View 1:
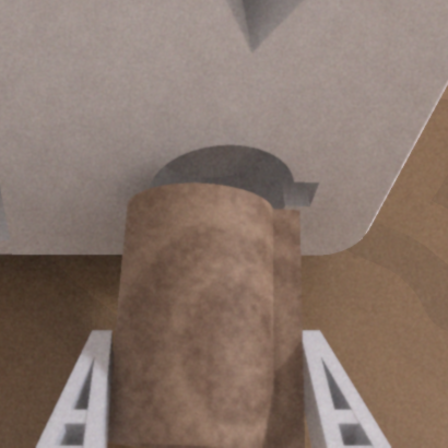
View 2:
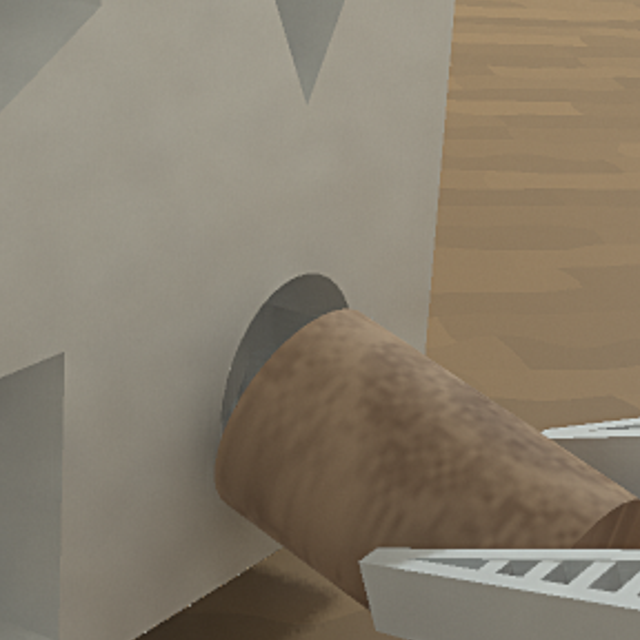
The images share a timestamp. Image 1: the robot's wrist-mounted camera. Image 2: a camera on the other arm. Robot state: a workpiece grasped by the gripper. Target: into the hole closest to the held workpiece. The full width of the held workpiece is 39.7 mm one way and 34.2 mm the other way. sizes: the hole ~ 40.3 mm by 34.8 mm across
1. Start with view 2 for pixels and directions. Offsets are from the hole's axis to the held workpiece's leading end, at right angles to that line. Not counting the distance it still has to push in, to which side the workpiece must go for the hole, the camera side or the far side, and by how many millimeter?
To the far side, 5 mm.

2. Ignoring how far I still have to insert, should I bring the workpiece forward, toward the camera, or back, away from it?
I should bring it back.

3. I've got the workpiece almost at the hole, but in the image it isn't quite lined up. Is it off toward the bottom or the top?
bottom

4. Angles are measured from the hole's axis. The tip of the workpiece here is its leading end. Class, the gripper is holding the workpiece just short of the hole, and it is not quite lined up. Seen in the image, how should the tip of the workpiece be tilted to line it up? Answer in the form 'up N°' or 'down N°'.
down 16°

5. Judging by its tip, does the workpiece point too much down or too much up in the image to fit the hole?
up

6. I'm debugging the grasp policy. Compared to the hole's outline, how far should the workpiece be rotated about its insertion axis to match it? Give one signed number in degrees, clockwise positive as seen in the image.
4°
